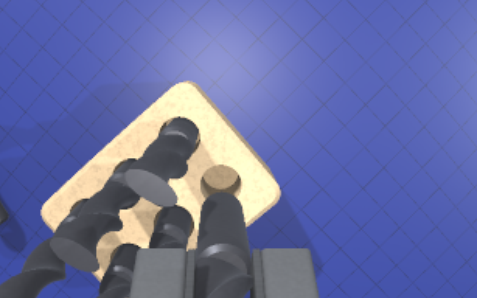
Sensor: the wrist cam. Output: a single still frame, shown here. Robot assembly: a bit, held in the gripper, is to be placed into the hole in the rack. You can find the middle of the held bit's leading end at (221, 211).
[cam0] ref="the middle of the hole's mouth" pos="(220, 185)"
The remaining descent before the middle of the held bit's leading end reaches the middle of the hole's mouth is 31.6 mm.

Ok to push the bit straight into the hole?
Yes. It's lined up and straight, so push it straight in.
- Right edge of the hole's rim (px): (241, 185)
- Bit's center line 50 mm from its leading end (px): (223, 290)
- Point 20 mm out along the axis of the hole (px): (221, 200)
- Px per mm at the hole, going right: 3.3
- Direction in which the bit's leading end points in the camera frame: [0.00, -0.24, 0.97]
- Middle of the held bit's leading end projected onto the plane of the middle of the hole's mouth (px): (221, 185)
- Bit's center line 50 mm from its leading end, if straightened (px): (224, 290)
